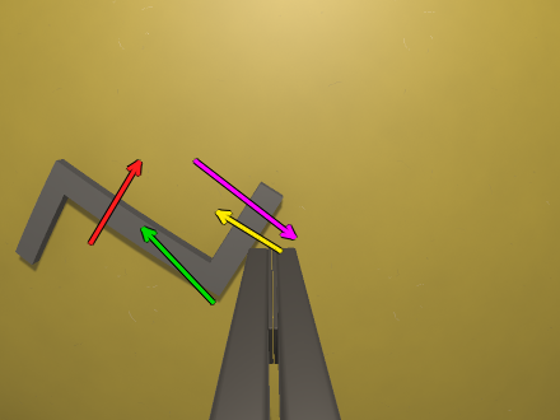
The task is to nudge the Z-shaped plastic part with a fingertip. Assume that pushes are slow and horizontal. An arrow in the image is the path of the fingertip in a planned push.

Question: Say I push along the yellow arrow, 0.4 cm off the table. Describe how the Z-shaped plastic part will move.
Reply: It slides, and turns counterclockwise by about 10° (seen from above).

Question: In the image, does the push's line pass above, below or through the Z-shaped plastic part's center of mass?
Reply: Above it

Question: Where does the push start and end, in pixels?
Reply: From (280, 250) to (218, 212)
